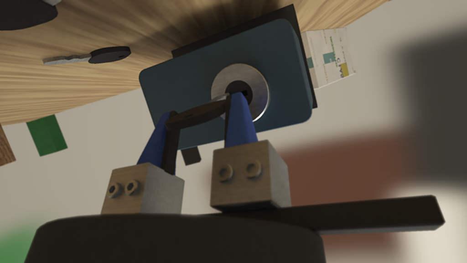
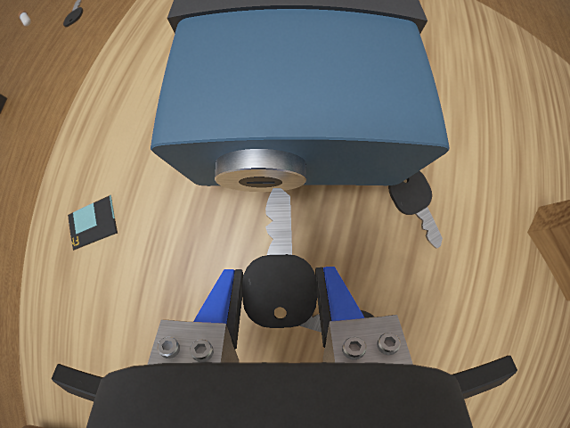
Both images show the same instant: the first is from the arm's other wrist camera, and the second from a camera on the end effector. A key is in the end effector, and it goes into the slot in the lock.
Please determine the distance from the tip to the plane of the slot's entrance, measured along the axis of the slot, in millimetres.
2.0

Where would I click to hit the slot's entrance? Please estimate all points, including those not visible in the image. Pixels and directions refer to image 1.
(238, 95)

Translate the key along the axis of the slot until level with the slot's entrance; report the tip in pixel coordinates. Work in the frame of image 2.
(277, 183)

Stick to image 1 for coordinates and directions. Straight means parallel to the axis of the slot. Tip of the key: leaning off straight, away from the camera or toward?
Toward

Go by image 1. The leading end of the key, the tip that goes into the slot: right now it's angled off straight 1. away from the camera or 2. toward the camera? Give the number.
2

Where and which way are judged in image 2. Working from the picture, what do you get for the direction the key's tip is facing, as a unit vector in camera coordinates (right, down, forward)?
[-0.03, -0.97, 0.24]

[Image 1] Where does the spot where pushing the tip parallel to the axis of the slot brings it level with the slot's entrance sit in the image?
(227, 94)

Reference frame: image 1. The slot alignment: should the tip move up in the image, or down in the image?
down

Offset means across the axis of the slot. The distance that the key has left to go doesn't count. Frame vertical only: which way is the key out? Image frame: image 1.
Toward the top

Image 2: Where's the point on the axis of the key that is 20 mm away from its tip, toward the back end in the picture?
(278, 248)

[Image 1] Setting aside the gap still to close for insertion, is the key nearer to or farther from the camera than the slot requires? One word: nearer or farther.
farther

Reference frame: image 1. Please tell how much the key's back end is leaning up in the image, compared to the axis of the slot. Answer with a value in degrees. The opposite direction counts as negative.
-6.2

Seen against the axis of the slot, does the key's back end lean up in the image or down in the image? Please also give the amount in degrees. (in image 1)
6.2 degrees down

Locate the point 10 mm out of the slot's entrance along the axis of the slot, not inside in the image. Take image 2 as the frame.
(260, 212)

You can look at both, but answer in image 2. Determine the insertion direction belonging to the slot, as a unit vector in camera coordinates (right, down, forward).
[0.00, -0.99, 0.13]

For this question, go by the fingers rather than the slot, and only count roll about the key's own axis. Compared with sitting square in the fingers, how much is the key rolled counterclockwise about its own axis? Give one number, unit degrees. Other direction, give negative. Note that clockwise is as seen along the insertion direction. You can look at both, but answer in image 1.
0.0

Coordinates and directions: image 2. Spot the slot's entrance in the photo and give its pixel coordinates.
(260, 182)

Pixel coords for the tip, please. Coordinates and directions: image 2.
(277, 189)

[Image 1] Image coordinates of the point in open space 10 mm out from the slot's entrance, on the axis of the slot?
(232, 97)

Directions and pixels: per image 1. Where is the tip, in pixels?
(226, 95)

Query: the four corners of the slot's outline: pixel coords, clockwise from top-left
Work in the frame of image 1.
(229, 94), (246, 89), (248, 95), (230, 100)

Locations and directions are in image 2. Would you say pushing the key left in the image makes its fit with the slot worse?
No
